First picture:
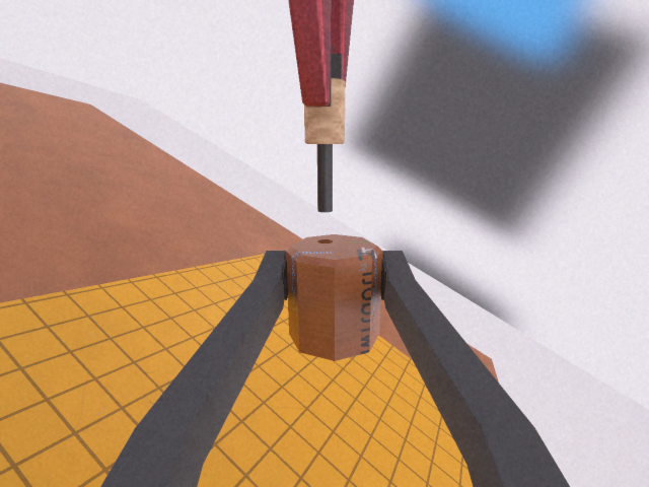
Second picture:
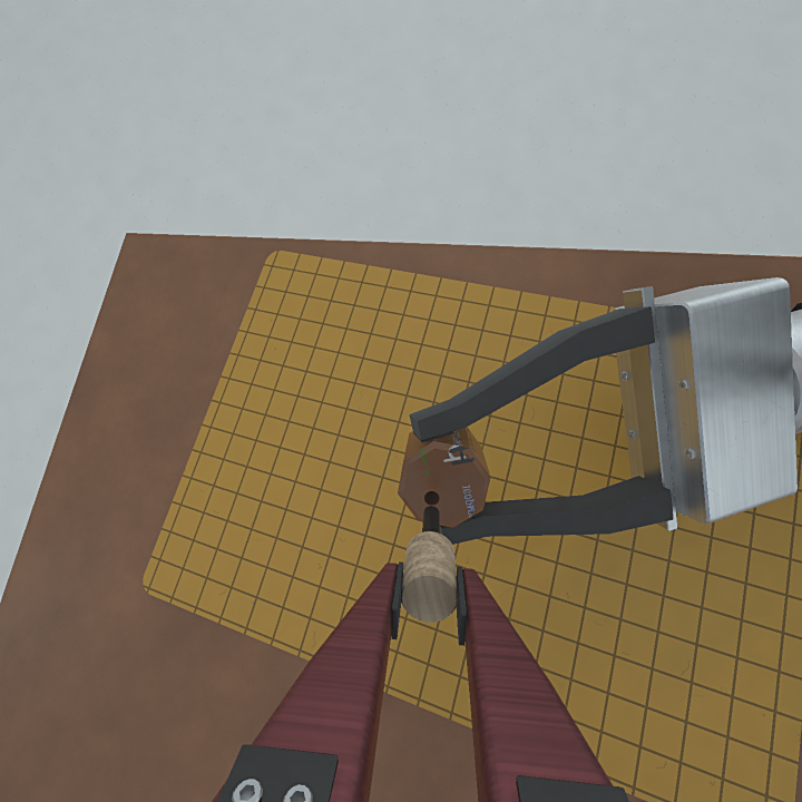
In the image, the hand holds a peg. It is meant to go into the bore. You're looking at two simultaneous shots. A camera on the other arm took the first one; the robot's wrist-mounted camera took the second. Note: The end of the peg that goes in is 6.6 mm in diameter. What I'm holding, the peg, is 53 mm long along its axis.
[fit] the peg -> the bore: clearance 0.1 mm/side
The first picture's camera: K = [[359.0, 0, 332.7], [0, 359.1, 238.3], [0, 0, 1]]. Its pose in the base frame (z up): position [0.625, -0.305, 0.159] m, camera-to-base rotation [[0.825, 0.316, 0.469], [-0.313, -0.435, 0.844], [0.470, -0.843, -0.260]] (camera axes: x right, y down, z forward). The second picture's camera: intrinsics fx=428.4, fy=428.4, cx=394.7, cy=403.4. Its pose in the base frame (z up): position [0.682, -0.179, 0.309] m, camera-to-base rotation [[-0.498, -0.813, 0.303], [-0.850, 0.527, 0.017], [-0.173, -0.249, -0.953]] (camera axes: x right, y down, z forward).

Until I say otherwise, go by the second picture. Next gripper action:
It's lined up and straight, so guide it straight in.
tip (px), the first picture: (325, 211)
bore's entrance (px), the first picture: (325, 241)
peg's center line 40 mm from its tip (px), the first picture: (324, 114)
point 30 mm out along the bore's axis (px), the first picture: (324, 174)
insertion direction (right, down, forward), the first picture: [0.00, 0.96, 0.28]
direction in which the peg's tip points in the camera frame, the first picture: [0.00, 0.96, 0.28]
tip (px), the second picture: (431, 513)
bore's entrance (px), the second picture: (431, 498)
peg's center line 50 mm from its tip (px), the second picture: (429, 592)
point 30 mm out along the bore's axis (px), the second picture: (431, 533)
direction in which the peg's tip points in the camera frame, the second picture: [0.10, -0.23, 0.97]
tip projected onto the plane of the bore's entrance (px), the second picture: (431, 498)
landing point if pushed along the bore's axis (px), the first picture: (325, 241)
